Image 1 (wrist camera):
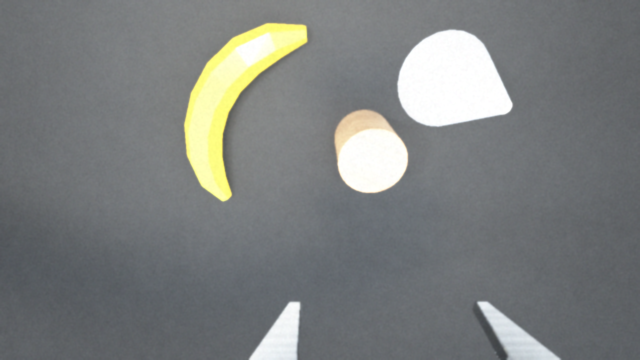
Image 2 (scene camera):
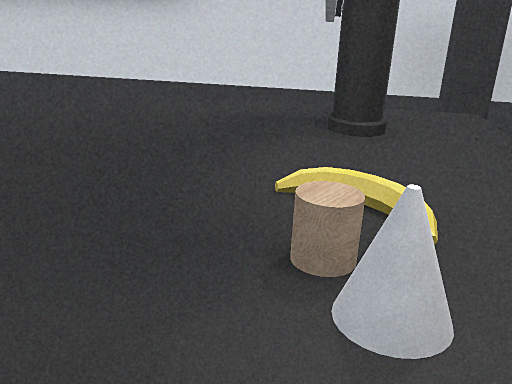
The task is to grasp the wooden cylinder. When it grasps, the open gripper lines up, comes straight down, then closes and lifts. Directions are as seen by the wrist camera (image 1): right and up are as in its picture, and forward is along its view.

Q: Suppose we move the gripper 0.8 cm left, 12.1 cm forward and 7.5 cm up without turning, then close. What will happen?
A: A finger hits the wooden cylinder on the way in.

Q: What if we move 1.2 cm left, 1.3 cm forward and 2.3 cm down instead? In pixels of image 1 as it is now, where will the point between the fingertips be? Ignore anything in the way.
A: [355, 344]

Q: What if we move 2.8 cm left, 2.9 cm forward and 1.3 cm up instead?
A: [320, 255]

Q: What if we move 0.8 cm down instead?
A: [387, 325]
